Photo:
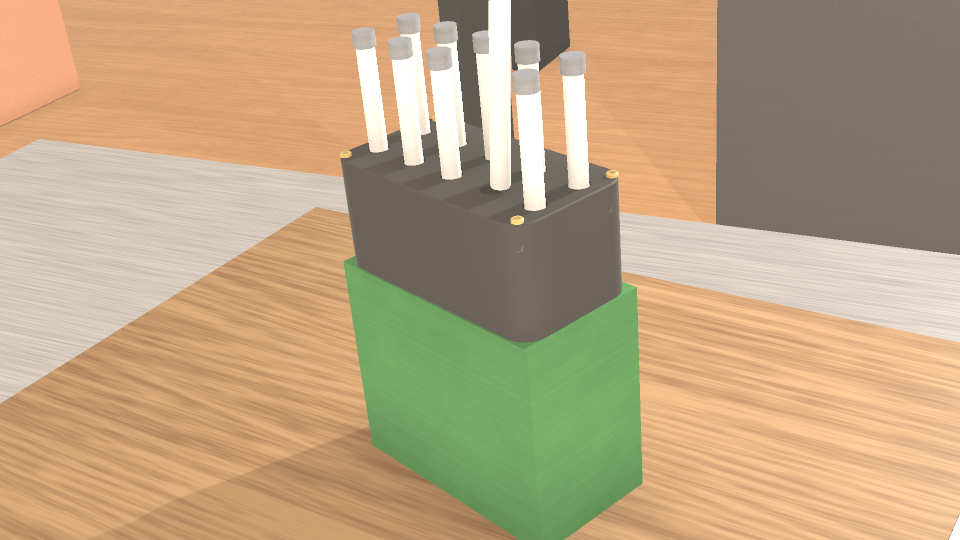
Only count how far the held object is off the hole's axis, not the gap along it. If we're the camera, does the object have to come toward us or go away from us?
away from us
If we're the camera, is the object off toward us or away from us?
toward us
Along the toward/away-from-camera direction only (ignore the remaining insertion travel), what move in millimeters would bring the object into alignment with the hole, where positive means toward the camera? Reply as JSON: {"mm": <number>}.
{"mm": -3}
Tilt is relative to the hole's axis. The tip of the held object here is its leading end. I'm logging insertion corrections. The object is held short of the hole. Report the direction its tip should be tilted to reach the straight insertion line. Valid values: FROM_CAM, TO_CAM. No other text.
FROM_CAM
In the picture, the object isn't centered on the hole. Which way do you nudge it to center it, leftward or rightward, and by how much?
Leftward, 4 mm
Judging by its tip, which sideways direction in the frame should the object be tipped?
Right
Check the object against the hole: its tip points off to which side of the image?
Left
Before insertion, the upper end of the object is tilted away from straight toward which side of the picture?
Right
